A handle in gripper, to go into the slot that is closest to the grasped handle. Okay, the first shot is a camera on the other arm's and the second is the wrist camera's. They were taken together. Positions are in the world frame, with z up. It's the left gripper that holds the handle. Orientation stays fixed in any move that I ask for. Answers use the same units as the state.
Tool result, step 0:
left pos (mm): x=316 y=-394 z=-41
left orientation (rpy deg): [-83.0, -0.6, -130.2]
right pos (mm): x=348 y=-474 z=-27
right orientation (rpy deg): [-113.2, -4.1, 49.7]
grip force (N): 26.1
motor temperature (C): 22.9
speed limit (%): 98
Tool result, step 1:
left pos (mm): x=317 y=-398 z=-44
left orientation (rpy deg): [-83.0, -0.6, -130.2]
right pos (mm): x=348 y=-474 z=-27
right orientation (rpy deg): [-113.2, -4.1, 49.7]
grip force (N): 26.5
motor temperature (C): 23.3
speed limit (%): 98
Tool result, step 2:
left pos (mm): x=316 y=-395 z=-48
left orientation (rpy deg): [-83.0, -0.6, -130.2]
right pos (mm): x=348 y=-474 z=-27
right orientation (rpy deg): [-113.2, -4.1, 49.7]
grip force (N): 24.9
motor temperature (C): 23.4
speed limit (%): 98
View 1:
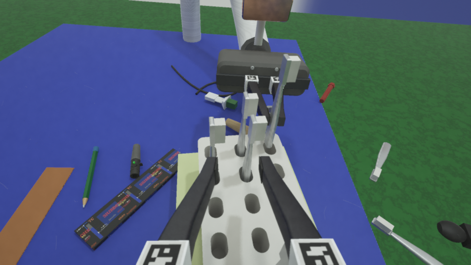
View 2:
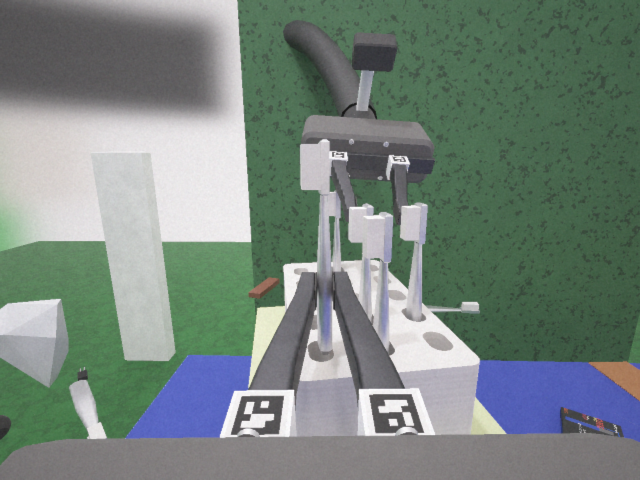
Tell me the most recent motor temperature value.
23.4 C

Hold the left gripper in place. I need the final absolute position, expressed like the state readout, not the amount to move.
x=316 y=-395 z=-48
